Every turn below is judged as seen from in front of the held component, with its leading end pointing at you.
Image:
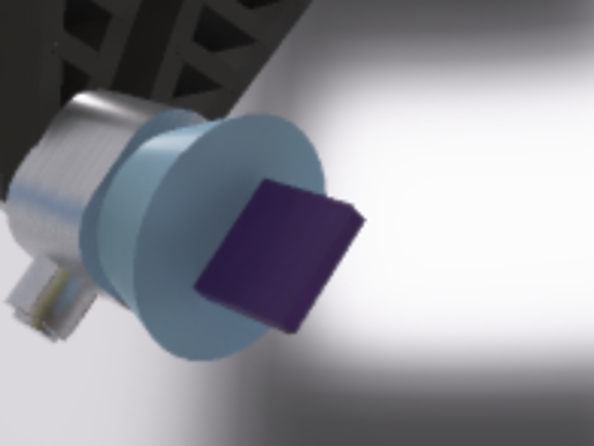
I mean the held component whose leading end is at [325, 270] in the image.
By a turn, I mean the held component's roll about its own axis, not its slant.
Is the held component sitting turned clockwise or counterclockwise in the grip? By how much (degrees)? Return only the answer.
Clockwise, 11°
